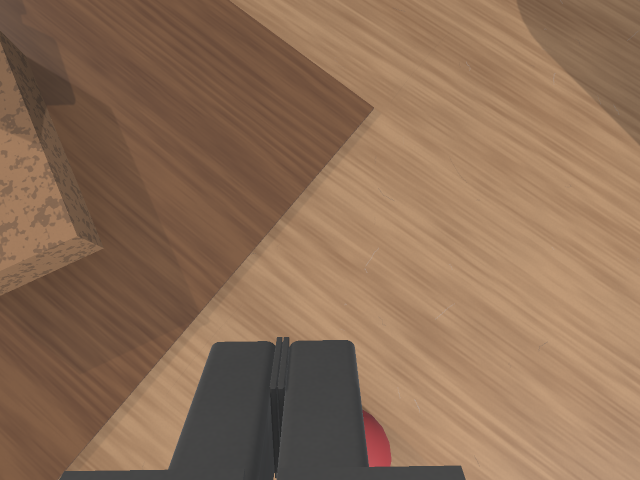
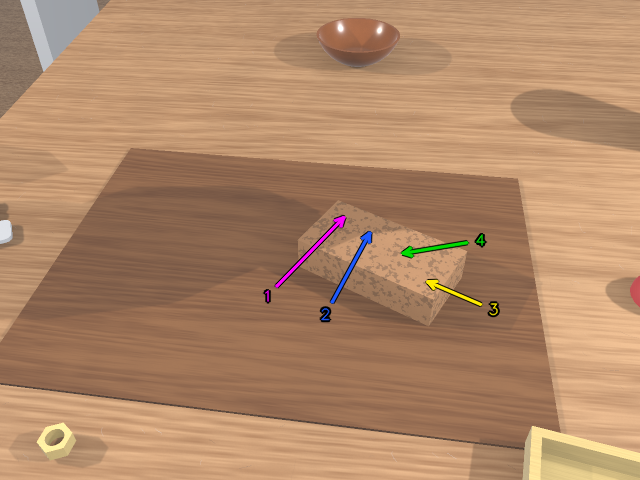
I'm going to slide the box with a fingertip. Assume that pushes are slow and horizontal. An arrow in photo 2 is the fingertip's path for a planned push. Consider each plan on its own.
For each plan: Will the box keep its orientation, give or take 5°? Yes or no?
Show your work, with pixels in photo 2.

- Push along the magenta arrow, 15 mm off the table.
Center of mass: (380, 259)
Path: (276, 286) to (343, 217)
Looking along the push, its line passes 44 mm left of the center of mass.
Pushing on the left turns it clockwise.
Answer: No

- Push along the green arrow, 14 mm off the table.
Center of mass: (380, 259)
Path: (466, 242) to (403, 253)
Looking along the push, its line passes 1 mm right of the center of mass.
The fingertip meets that side 44° from head-on, so it slides along it, and the force ends up left of the center of mass.
That turns it clockwise.
Answer: No
